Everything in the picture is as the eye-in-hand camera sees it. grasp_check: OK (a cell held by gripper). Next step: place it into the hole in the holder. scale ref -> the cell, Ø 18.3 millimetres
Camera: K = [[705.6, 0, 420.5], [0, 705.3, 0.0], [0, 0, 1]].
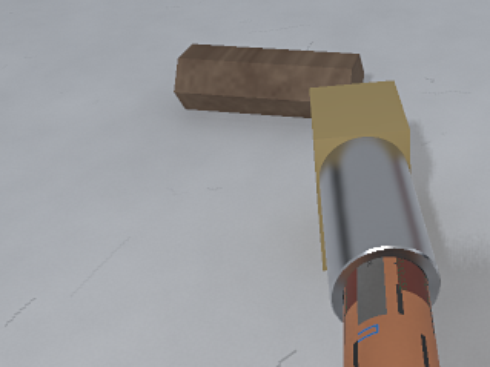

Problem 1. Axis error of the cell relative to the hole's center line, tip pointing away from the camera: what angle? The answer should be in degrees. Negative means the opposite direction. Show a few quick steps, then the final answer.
Tip at (386, 289)
10 mm back along its center line: (388, 325)
If it were straight, that would be at (393, 325)
The difference has a component of 0.8 px nearer to the camera
At about 3.68 px/mm, that's 0.8 / 3.68 = 0.2 mm
Its rear end leans asin(0.2 / 10) = 1° that way, so its tip points further from the camera
Answer: 1
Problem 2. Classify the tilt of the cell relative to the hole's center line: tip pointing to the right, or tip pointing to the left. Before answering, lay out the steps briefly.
Tip at (386, 289)
10 mm back along its center line: (388, 325)
If it were straight, that would be at (393, 325)
The difference has a component of 4.4 px to the left
At about 4.96 px/mm, that's 4.4 / 4.96 = 0.9 mm
Its rear end leans asin(0.9 / 10) = 5° that way, so its tip points to the right
Answer: right
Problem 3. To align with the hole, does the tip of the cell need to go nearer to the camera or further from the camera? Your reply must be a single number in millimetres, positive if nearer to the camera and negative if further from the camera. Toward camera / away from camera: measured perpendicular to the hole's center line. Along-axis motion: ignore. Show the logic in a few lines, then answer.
Tip at (386, 289), hole at (386, 292)
Gap along the axis ≈ 0.9 mm
Pushed straight in, it lands at (385, 286)
Its miss has a component of 5.8 px nearer to the camera
Scale that way ≈ 3.52 px/mm
Offset = 5.8 / 3.52 = 1.6 mm
Answer: -1.6
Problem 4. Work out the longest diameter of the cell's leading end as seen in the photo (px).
85 px
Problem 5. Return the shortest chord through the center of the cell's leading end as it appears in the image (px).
66 px
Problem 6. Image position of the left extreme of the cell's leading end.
(344, 296)
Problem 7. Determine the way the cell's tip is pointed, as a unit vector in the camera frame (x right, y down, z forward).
[-0.10, -0.36, 0.93]
